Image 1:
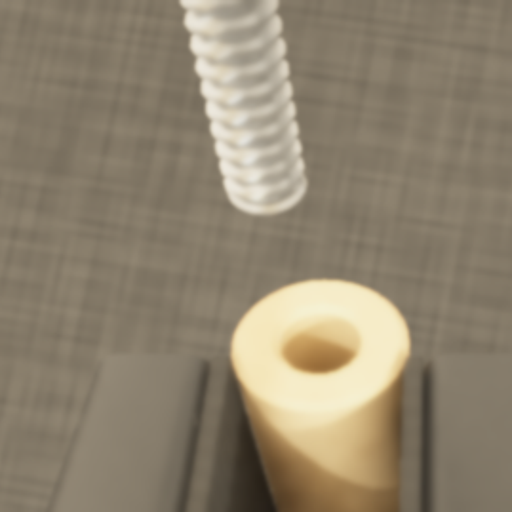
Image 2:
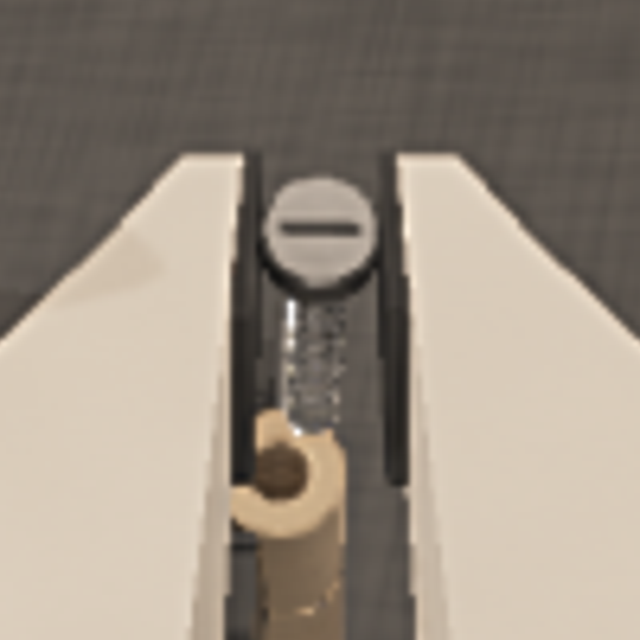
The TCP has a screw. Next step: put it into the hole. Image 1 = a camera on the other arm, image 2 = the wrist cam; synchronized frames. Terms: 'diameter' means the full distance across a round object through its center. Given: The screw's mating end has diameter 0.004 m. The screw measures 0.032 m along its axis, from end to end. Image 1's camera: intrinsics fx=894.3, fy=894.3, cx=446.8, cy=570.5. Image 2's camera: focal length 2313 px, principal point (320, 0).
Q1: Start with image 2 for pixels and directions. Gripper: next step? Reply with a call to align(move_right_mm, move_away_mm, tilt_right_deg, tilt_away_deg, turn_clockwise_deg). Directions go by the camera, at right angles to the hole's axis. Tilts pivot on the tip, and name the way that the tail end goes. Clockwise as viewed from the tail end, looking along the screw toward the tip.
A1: align(-2.4, -1.7, -1, 0, 0)

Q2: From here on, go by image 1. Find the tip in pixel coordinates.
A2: (267, 192)

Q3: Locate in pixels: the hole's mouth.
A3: (319, 338)

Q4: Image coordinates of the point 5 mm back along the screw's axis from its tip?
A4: (248, 97)

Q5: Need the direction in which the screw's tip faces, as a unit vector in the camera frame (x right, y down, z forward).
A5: [0.00, 0.52, 0.86]

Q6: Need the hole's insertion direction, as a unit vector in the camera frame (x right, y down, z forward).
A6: [0.00, 0.49, 0.87]

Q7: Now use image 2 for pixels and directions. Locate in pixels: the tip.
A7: (310, 412)

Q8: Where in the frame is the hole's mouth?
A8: (280, 470)

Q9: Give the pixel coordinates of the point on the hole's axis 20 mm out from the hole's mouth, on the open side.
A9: (275, 375)

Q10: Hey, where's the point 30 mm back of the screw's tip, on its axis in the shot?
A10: (320, 243)

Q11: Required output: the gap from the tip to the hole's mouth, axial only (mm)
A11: 8 mm

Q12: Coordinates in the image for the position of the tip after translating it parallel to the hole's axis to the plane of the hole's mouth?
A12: (310, 448)

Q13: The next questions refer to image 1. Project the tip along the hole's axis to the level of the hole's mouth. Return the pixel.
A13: (291, 309)

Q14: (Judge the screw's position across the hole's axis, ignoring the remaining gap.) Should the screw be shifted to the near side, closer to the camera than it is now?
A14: Yes

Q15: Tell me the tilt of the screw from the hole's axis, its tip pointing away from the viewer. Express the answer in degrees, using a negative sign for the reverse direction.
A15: -1
